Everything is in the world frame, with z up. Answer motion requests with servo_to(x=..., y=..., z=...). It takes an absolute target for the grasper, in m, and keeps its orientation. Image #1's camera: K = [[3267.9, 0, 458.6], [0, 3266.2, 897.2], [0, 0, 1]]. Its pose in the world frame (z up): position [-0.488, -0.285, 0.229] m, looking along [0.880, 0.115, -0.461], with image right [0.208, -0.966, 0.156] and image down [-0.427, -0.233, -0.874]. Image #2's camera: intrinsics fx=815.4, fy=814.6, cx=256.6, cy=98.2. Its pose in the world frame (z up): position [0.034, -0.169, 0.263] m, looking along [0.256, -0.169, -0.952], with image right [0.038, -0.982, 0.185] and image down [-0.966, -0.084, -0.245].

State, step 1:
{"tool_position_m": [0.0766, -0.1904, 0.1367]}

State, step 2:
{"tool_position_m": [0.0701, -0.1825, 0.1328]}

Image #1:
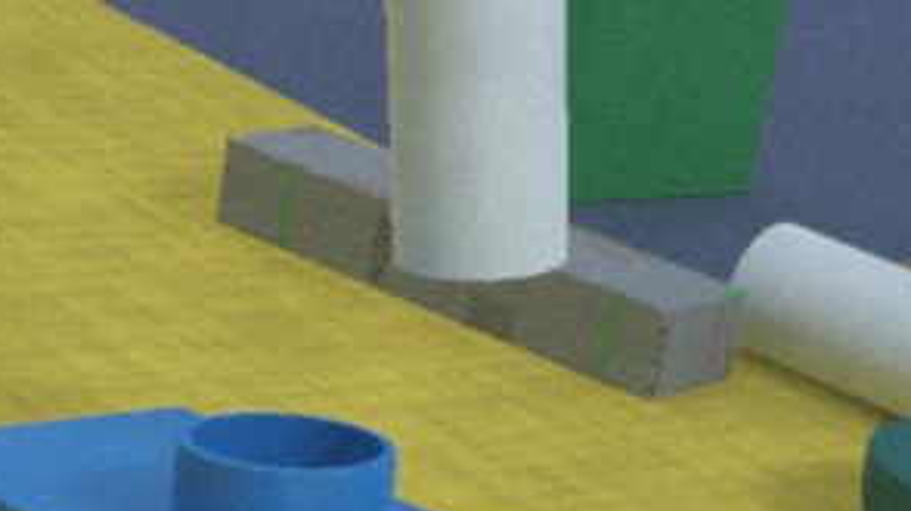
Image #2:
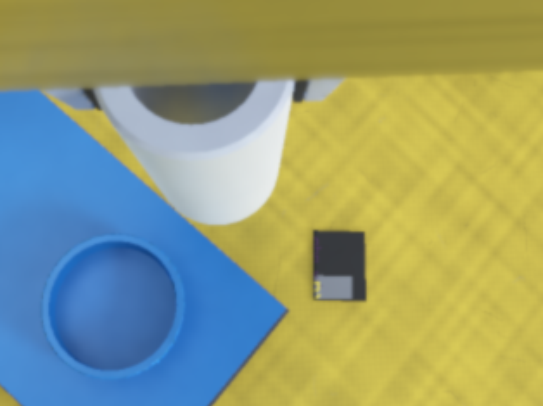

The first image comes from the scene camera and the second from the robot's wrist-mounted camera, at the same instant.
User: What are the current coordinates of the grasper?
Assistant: [0.0701, -0.1825, 0.1328]
